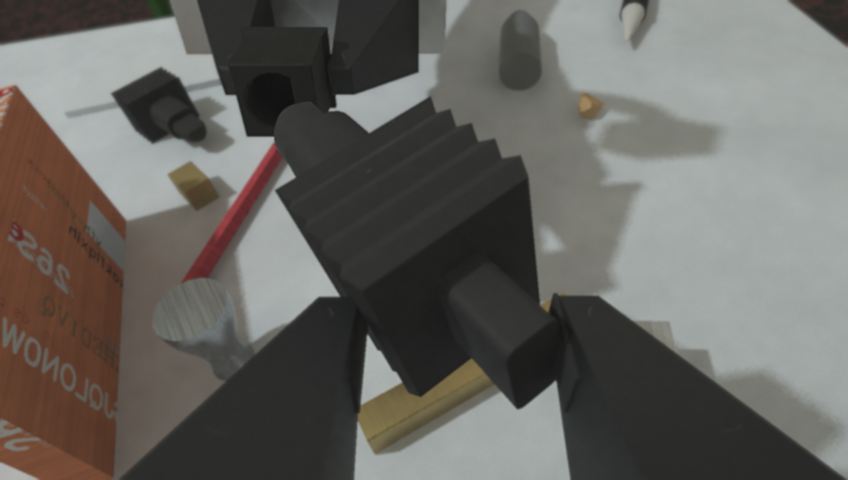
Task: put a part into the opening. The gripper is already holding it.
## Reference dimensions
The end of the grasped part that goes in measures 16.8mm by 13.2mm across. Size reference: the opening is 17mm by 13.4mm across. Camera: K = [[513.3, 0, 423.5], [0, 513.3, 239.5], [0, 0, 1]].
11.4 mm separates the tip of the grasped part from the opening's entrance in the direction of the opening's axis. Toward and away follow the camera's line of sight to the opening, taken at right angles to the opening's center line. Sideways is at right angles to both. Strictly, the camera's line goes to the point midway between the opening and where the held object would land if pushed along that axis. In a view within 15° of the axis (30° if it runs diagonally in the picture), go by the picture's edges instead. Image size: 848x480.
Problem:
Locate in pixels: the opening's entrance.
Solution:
(276, 102)

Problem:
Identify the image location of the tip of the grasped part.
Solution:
(297, 125)

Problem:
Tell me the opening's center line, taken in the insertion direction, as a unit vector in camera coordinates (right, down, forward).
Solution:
[-0.01, -0.67, 0.74]

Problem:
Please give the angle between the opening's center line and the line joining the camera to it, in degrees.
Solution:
31

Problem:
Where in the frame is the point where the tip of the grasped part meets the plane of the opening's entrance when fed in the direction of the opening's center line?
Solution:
(304, 104)

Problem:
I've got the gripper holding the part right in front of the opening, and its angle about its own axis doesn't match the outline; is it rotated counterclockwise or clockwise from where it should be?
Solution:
It's rotated 15° counterclockwise from where it should be.

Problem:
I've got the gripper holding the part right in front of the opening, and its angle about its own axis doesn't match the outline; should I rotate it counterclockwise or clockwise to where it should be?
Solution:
Rotate it 15° clockwise.

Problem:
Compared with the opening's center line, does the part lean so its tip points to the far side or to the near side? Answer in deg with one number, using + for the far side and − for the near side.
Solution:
18

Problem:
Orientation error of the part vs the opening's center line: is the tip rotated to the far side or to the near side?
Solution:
Far side

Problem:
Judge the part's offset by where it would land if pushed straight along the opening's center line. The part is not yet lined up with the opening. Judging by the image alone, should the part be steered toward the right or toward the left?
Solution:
Toward the left

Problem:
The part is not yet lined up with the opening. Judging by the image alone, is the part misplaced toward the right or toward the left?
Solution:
Toward the right
